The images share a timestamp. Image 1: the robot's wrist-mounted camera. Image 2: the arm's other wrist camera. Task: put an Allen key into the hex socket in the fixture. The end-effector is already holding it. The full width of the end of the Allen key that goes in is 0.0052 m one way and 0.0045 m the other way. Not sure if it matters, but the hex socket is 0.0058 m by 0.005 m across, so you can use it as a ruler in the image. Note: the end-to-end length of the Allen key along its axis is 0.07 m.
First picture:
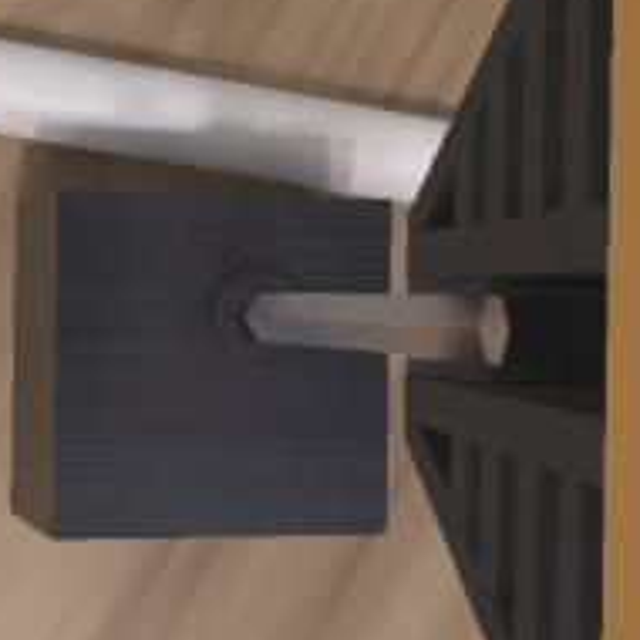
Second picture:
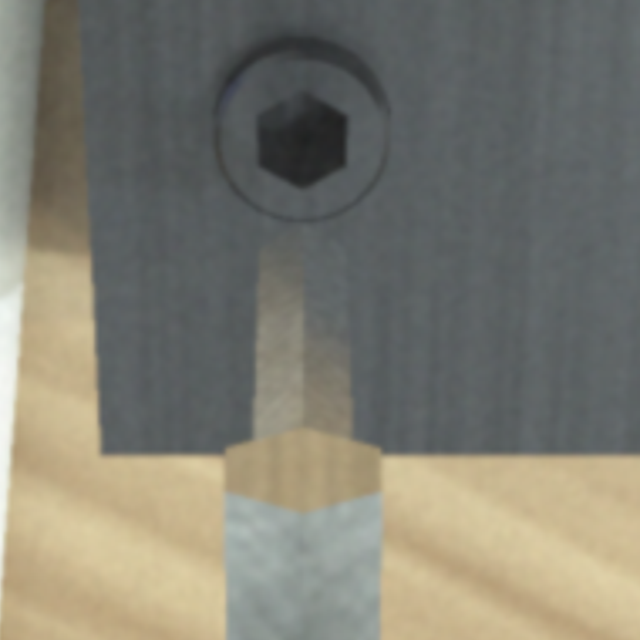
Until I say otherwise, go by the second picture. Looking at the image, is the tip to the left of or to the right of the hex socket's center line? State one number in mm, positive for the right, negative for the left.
0.0

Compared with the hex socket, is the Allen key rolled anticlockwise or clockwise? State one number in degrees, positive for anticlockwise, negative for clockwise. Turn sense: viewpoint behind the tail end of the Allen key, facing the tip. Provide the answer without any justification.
0

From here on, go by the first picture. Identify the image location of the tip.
(270, 316)

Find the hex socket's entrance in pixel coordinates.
(262, 315)

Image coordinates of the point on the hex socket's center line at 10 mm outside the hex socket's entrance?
(289, 316)

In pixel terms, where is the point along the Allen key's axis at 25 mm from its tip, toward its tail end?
(346, 320)

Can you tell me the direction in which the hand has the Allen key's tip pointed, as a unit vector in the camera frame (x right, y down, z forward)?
[-0.31, -0.01, 0.95]

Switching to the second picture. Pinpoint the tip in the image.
(303, 269)

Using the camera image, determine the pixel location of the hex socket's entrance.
(302, 140)

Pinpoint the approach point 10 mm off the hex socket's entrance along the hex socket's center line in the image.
(302, 213)

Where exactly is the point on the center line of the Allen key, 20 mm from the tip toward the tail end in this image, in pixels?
(303, 446)

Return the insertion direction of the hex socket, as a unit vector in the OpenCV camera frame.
[0.00, -0.61, 0.79]

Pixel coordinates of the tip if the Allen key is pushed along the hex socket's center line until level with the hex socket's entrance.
(303, 181)

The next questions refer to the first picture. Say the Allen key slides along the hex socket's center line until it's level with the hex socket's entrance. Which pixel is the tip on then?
(240, 315)
